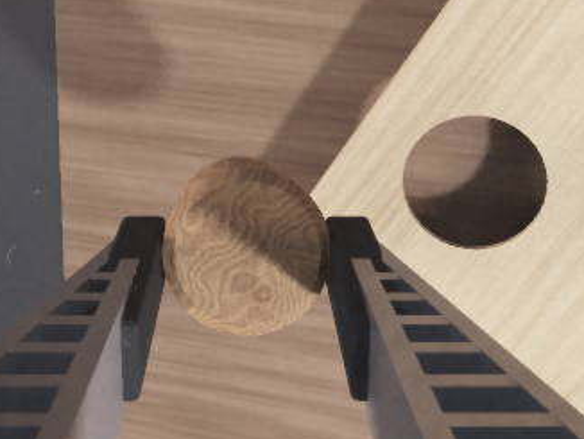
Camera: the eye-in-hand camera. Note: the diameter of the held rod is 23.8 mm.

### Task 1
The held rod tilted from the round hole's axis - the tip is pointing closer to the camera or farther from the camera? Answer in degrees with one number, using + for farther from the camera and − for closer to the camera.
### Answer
22
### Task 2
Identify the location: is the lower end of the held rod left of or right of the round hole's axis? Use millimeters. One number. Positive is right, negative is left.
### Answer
-38.5
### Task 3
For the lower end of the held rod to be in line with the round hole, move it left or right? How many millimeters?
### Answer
right, 38.5 mm
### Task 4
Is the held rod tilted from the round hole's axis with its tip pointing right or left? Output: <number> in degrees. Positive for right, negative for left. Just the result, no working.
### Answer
-9
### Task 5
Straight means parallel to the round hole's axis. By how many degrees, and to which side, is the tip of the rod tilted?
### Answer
9° to the left
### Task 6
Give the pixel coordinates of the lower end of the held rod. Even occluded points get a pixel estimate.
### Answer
[238, 221]
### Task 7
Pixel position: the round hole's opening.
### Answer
[473, 184]
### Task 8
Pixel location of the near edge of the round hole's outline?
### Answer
[503, 121]
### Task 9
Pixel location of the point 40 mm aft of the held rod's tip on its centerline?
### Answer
[245, 248]
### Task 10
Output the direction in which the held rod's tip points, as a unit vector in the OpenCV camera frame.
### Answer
[-0.03, -0.10, 0.99]
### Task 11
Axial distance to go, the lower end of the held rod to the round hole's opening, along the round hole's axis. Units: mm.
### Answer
31.0 mm
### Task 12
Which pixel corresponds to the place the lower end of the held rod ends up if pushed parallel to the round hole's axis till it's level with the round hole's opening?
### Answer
[276, 166]
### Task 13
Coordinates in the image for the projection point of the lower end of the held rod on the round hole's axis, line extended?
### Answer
[463, 244]
